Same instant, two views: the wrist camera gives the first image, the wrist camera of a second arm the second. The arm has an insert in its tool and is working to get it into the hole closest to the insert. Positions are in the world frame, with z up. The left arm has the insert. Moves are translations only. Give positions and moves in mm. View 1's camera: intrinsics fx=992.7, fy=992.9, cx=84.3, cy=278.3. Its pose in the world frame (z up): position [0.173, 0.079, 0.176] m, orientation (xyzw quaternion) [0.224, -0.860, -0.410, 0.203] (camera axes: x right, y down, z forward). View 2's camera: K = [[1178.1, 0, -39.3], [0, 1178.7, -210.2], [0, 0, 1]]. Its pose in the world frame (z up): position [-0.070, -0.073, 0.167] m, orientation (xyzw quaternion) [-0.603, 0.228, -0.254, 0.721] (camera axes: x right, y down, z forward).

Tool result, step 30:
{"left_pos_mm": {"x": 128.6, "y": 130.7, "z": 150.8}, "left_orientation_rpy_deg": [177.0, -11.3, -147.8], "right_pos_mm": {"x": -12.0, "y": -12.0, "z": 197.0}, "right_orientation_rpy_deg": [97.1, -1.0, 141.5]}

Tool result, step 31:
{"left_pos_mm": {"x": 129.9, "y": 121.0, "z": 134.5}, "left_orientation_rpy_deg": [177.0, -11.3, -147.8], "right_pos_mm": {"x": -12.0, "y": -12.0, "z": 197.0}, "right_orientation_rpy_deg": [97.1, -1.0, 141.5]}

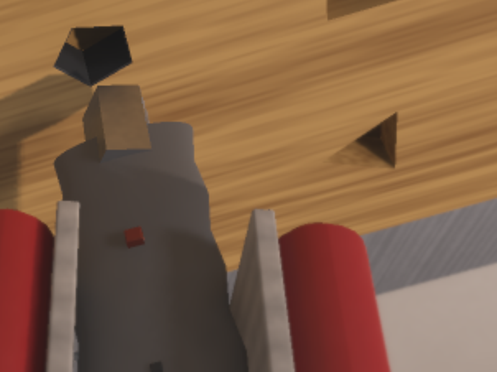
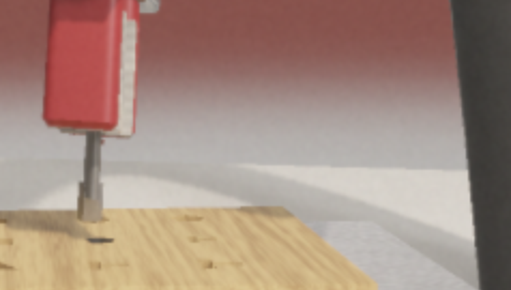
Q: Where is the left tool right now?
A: {"x": 129.9, "y": 121.0, "z": 134.5}
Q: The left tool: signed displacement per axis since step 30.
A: {"x": 1.3, "y": -9.7, "z": -16.3}
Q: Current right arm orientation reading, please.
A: [97.1, -1.0, 141.5]
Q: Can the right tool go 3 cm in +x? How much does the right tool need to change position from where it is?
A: {"x": 30.0, "y": 0.0, "z": 0.0}
